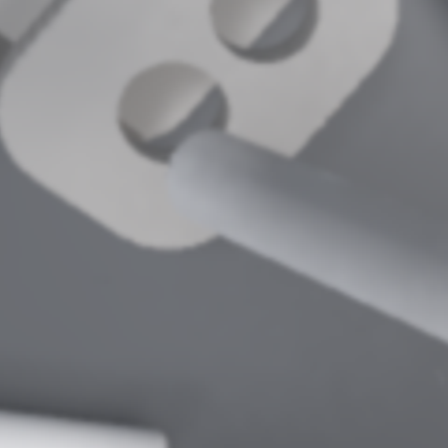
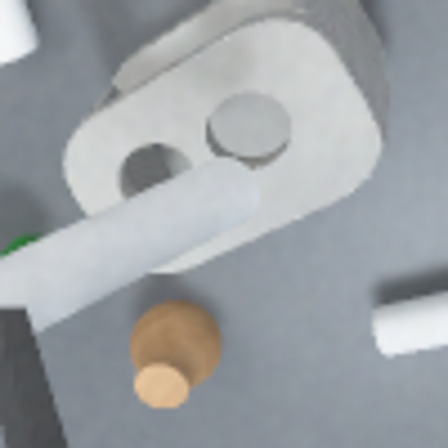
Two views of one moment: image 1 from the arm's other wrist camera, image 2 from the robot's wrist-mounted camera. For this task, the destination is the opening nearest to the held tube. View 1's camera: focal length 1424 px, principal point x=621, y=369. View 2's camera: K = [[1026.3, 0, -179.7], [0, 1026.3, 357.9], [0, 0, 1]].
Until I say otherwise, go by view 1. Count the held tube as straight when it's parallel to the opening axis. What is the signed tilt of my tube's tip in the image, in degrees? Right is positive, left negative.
-25°

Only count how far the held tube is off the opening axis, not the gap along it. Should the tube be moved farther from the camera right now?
Yes

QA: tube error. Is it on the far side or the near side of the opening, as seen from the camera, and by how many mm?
Near side, 1.5 mm
